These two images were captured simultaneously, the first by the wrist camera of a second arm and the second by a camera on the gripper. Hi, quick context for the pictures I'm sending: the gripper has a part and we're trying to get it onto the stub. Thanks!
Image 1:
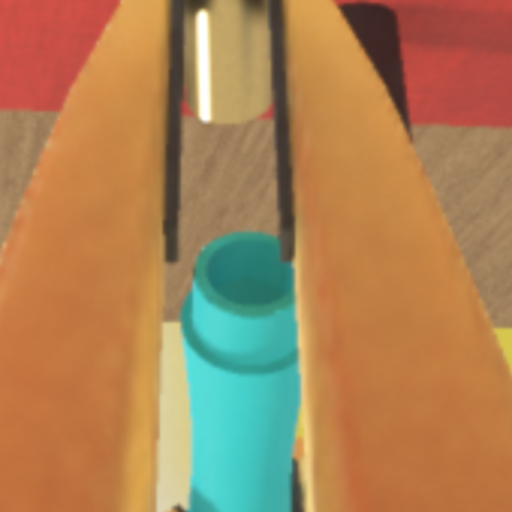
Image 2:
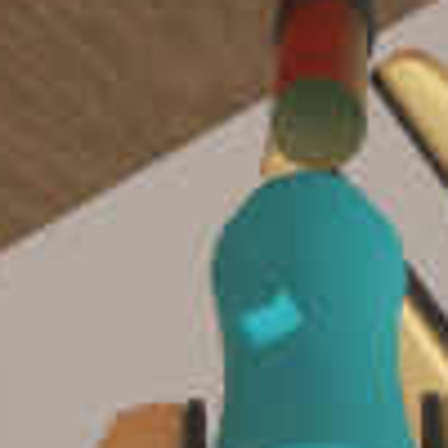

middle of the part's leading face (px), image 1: [251, 271]
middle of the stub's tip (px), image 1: [228, 94]
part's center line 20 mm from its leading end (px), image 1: [246, 371]
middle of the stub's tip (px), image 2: [317, 124]
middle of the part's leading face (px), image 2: [307, 243]
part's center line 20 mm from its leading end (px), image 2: [309, 314]
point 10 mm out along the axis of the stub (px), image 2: [315, 151]
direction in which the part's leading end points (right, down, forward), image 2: [0.03, -0.32, 0.95]
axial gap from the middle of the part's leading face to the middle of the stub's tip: 28.7 mm
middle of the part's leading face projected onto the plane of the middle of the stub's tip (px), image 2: [314, 155]
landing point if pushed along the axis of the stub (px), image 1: [248, 109]
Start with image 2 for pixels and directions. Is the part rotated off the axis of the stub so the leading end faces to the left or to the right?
left
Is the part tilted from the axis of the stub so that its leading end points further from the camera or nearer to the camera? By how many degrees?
2° further
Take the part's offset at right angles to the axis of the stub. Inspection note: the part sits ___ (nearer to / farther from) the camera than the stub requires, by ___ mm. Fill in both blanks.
Farther from, 3.9 mm
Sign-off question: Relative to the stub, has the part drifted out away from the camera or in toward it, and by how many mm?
Out away from the camera, 3.9 mm
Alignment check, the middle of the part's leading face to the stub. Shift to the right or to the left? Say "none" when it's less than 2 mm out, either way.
none
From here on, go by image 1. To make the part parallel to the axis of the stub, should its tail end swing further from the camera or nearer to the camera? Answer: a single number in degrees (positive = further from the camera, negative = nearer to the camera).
0
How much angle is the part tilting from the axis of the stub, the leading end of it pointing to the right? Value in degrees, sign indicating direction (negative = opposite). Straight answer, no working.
+3
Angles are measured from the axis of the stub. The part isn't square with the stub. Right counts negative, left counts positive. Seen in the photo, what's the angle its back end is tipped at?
3°
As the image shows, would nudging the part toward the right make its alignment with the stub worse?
Yes
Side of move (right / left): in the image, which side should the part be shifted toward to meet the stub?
Left
